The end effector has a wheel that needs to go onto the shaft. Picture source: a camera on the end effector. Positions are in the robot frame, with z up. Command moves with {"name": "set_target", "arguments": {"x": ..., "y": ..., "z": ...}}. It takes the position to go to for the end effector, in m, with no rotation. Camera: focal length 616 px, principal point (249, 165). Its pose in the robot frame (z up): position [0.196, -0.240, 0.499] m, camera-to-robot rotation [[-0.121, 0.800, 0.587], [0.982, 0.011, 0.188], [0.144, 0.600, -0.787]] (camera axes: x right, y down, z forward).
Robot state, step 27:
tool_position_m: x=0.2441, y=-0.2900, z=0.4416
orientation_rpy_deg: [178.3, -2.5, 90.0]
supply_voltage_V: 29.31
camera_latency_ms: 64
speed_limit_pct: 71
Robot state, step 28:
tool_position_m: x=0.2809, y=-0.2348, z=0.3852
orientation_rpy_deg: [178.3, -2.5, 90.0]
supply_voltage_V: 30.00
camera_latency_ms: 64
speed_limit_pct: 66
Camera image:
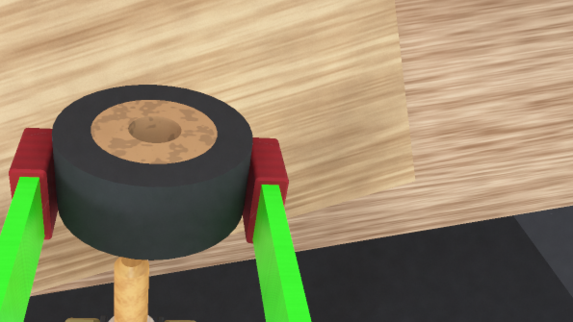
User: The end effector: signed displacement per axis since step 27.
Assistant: x=0.0368, y=0.0552, z=-0.0564

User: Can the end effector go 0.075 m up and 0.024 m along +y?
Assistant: {"name": "set_target", "arguments": {"x": 0.2809, "y": -0.2108, "z": 0.4602}}
